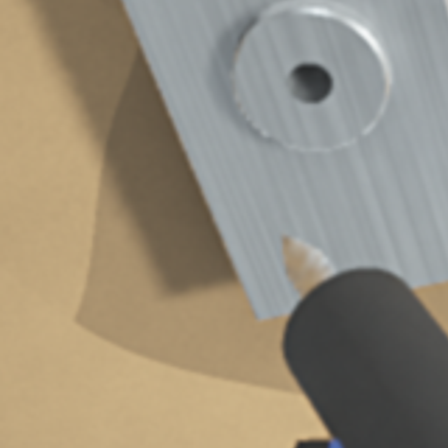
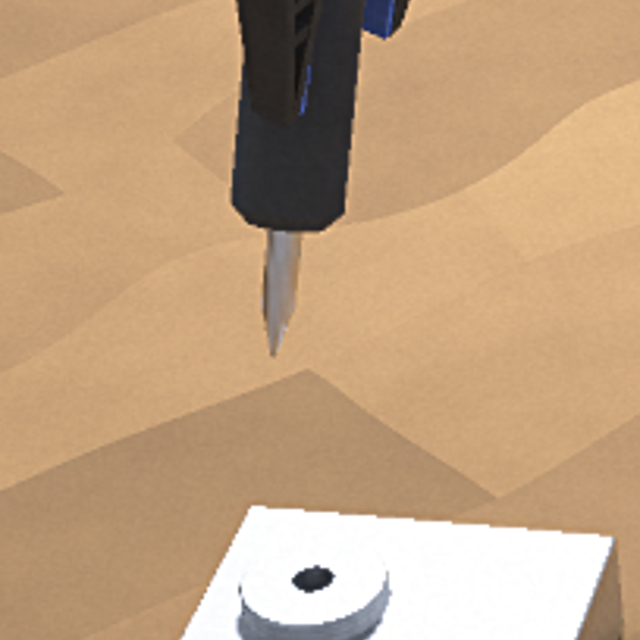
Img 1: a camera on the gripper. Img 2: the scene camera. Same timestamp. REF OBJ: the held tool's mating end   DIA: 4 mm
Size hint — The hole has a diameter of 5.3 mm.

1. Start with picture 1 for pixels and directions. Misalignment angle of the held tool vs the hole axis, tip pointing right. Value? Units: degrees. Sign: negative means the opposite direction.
-24

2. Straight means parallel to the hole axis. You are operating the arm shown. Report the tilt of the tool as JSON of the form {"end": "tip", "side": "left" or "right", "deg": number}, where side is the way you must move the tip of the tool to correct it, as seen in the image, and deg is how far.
{"end": "tip", "side": "right", "deg": 24}

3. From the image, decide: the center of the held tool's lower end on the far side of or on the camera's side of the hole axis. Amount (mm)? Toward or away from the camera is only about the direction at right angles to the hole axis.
0.5 mm to the camera's side

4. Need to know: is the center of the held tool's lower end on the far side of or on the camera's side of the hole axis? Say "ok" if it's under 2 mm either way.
ok

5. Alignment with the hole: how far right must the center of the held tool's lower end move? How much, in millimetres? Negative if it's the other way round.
0.2

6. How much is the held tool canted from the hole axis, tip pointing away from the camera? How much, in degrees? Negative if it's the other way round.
7

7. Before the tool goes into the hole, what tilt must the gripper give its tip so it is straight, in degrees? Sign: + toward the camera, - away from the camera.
+7°
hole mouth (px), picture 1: (310, 83)
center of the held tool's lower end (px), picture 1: (284, 235)
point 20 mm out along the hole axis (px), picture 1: (295, 174)
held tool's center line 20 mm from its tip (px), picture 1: (362, 347)
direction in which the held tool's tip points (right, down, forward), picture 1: [-0.41, -0.55, 0.73]
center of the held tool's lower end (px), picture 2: (273, 356)
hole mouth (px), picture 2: (313, 579)
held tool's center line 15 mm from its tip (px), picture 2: (285, 228)
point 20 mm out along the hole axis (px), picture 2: (291, 444)
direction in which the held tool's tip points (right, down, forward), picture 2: [-0.11, 0.97, 0.22]
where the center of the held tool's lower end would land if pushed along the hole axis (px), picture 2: (309, 578)
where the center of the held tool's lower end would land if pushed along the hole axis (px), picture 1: (309, 78)
